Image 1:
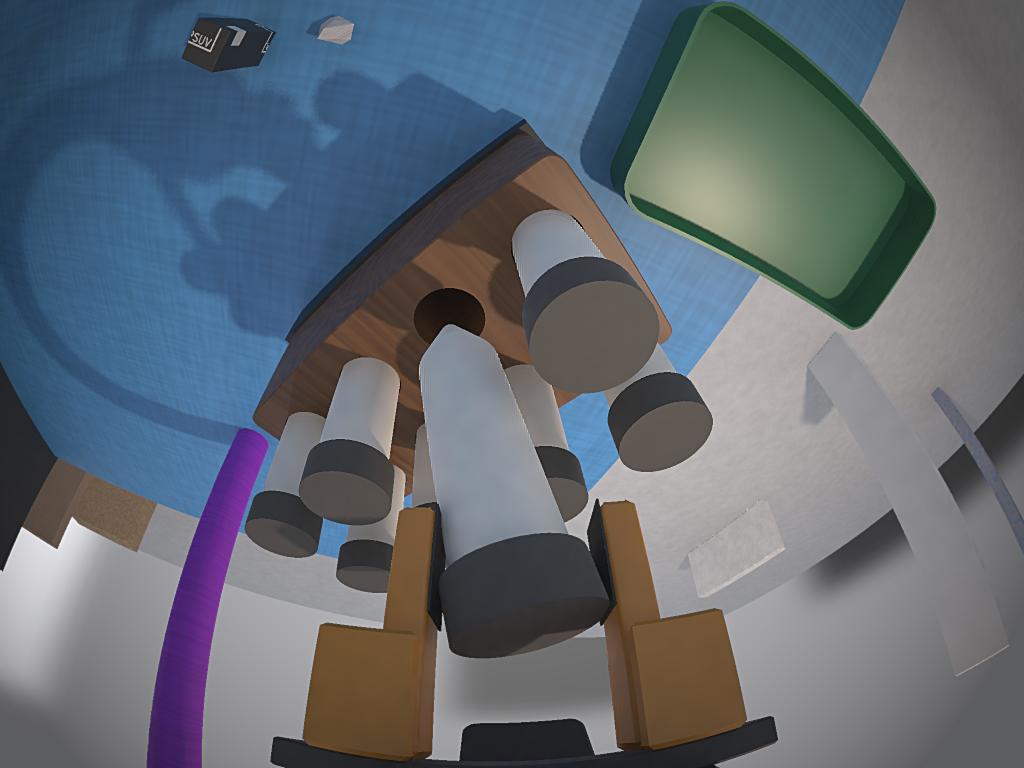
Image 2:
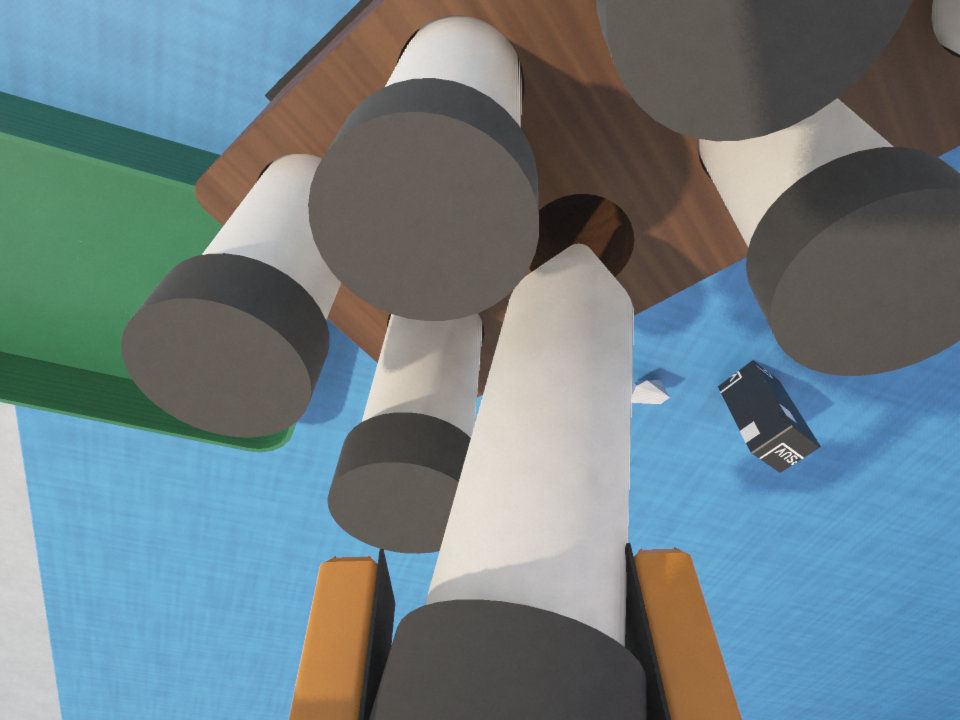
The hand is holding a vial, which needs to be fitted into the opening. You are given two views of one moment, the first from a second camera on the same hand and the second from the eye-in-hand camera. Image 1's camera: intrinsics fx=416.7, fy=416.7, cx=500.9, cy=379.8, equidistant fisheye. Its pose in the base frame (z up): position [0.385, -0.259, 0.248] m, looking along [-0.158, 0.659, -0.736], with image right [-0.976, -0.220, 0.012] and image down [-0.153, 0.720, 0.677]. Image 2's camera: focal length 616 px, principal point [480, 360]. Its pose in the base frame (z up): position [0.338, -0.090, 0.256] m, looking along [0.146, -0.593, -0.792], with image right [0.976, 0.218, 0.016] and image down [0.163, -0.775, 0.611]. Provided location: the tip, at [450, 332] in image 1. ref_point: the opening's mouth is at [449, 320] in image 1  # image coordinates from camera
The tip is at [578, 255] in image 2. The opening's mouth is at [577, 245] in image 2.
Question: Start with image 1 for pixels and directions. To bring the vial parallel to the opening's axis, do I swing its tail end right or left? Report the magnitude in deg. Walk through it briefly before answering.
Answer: Tip at [450, 332]
50 mm back along its center line: [471, 414]
If it were straight, that would be at [448, 419]
The difference has a component of 22.7 px right
At about 3.22 px/mm, that's 22.7 / 3.22 = 7.0 mm
Its tail end leans asin(7.0 / 50) = 8° that way, so its tip points left
So: left, 8°
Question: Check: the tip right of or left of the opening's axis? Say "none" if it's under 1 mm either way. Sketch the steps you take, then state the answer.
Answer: Tip at [450, 332], opening at [449, 320]
Gap along the axis ≈ 7.4 mm
Pushed straight in, it lands at [450, 322]
Its miss has a component of 1.1 px right
Scale that way ≈ 2.39 px/mm
Offset = 1.1 / 2.39 = 0.5 mm
So: none
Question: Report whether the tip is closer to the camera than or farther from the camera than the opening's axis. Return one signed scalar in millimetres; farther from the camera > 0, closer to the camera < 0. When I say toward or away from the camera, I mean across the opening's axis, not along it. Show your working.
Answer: Image 1: tip at [450, 332], opening at [449, 320]
Image 2: tip at [578, 255], opening at [577, 245]
Let g be the gap along the axis, d the offset away from image 1's camera, and s the offset to the right in image 1
s ≈ 0.5 mm
In image 1 it looks 4.8 mm out along the axis: 0.52 g + 0.86 d = 4.8
In image 2 it looks 2.7 mm out along the axis: 0.51 g - 0.82 d - 0.26 s = 2.7
Solving: g = 7.4 mm, d = 1.1 mm
So: 1.1
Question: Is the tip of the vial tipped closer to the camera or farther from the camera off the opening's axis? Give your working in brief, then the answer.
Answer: If it were straight, the vial would be seen about 33° from end-on
It's seen about 31° from end-on
Its tail end leans 33 - 31 = 2° closer to the camera, so its tip points farther from the camera
So: farther
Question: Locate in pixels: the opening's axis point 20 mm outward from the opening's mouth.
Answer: [448, 347]
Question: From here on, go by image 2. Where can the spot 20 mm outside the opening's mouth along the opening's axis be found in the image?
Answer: [583, 286]
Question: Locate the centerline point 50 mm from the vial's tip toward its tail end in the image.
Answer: [558, 388]
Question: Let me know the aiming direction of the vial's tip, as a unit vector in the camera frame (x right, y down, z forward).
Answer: [0.20, -0.66, 0.72]
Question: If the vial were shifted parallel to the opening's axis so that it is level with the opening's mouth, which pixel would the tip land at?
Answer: [577, 241]
